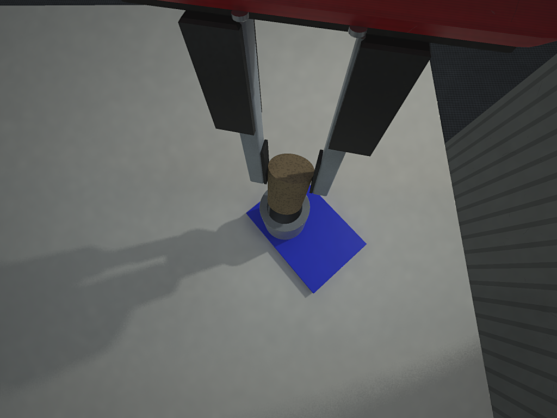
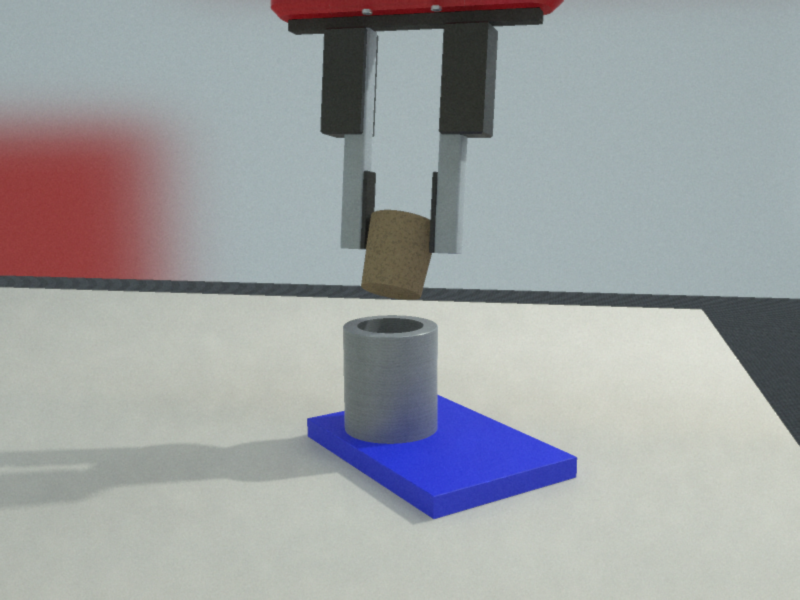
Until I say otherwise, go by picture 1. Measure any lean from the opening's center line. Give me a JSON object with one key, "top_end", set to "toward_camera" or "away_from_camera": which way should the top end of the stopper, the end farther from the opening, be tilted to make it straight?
{"top_end": "toward_camera"}
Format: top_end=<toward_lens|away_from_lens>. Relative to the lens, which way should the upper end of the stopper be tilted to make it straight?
top_end=toward_lens
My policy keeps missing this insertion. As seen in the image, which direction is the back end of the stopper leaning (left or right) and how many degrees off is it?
Right, 8 degrees
